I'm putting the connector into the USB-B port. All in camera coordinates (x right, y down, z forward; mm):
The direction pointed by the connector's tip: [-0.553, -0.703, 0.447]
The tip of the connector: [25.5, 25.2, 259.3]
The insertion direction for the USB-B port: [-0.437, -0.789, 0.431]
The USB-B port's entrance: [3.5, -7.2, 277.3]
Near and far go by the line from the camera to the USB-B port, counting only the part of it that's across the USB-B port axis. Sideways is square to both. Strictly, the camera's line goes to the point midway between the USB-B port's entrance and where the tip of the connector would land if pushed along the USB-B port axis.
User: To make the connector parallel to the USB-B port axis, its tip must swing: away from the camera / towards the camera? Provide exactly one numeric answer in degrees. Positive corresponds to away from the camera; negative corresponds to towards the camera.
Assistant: -1
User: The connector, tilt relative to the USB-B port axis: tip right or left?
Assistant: Left
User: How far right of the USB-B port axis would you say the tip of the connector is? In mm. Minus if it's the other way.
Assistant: 4
